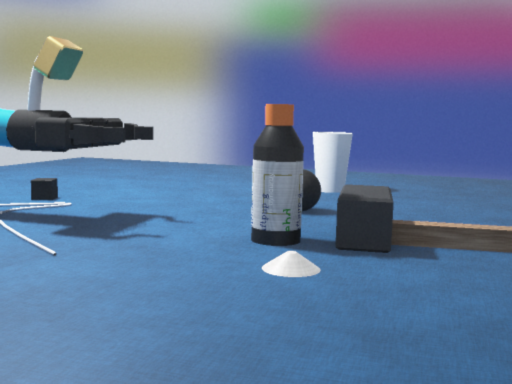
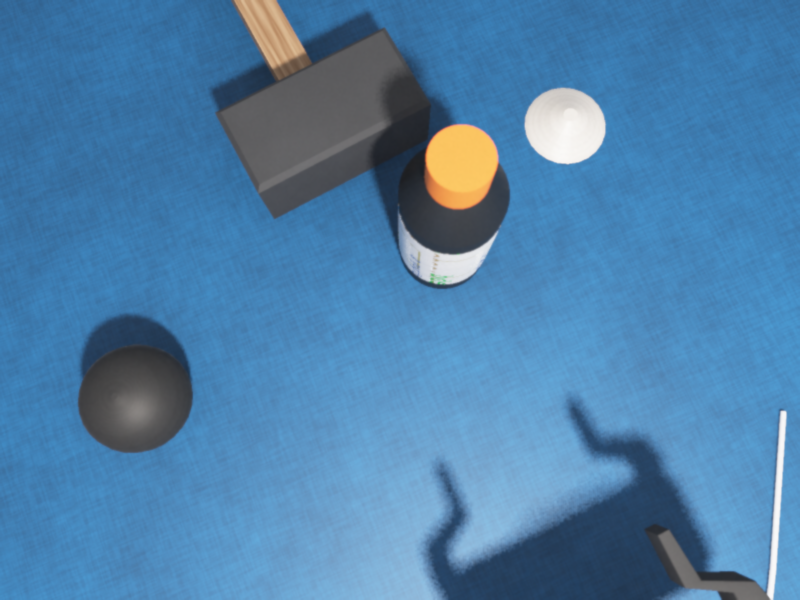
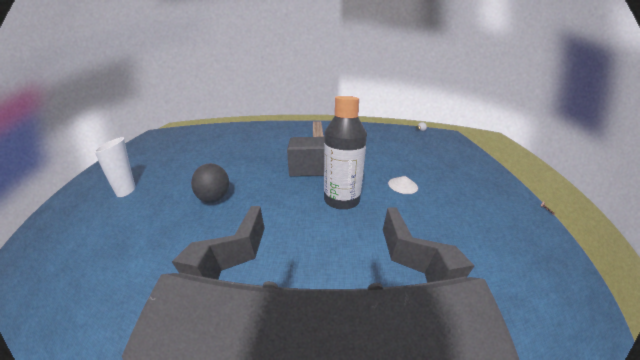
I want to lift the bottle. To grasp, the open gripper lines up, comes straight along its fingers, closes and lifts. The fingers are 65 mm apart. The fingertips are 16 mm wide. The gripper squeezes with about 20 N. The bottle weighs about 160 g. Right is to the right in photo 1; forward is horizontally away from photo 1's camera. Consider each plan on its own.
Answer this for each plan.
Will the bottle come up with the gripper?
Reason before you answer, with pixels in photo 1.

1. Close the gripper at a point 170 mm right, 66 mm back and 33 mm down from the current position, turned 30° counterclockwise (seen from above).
Open fingertips: (284, 170) and (304, 177)
Their height above the table: 69 mm
Way in: clear.
The fingers overlap it by 42 mm from their tips.
Width at the pads: 49 mm
Once gripped, the pads press on it head-on.
Weight: about 160 g
Center of mass: (277, 183)
The pads can hold that.
Answer: Yes.

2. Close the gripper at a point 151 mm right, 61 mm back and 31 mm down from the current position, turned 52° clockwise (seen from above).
Open fingertips: (246, 171) and (304, 170)
Their height above the table: 71 mm
Way in: clear.
The fingers overlap it by 20 mm from their tips.
Width at the pads: 48 mm
Once gripped, the pads press on it about 15° from head-on.
Weight: about 160 g
Center of mass: (277, 183)
The pads can hold that.
Answer: Yes.
